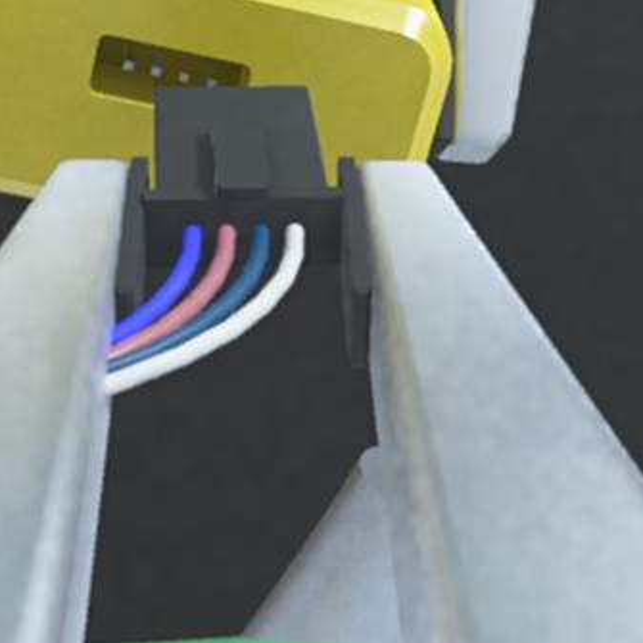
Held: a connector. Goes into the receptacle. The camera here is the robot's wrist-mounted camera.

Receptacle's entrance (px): [170, 79]
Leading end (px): [231, 113]
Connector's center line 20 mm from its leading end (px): [241, 211]
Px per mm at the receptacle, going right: 11.4
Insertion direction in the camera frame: [-0.02, -0.42, 0.91]
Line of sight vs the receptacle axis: 18°
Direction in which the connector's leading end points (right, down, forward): [-0.04, -0.46, 0.89]
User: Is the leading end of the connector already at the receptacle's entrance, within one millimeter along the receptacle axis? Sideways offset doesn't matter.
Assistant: No
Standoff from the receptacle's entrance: 7 mm
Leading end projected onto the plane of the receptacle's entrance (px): [229, 85]
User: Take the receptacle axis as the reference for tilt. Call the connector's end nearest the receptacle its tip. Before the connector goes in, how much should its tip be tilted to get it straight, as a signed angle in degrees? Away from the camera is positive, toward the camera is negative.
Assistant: +3°
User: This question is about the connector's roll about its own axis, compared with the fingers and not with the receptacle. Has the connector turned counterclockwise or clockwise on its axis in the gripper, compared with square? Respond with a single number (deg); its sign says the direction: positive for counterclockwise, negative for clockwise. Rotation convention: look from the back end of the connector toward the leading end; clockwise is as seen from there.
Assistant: 0
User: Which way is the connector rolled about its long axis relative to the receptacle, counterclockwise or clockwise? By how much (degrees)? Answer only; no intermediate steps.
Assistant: Counterclockwise, 13°
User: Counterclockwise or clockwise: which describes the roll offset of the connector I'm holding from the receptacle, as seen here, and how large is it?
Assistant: Counterclockwise, 13°.
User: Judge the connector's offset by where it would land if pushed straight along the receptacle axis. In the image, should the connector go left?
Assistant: Yes
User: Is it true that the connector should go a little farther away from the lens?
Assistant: No
